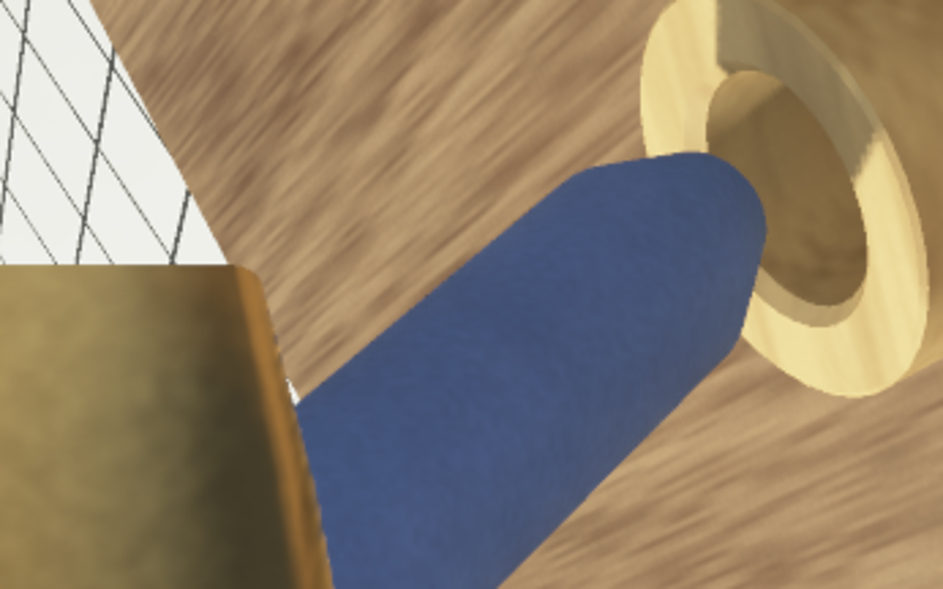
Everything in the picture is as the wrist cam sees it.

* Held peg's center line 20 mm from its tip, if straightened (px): (441, 344)
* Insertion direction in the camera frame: [0.80, -0.41, 0.44]
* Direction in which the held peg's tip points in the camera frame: [0.48, -0.45, 0.75]
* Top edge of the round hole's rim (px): (716, 81)
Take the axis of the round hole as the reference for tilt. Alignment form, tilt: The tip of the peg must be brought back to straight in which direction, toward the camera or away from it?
The tip must be brought back 24° toward the camera.
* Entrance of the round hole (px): (773, 195)
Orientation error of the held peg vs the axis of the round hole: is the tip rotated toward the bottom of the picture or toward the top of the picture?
Up
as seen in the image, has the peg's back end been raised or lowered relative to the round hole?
it's been lowered.
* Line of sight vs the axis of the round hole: 59 degrees
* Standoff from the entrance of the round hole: 4.8 mm
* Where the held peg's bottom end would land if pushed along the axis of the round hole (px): (762, 186)
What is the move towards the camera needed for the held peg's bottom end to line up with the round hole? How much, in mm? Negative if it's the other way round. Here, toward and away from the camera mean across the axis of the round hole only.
+0.7
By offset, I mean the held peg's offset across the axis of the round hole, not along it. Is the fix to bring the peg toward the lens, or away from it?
Toward the lens, 0.7 mm.
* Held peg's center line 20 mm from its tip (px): (548, 358)
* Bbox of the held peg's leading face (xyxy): [641, 151, 766, 278]
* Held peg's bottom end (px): (703, 215)
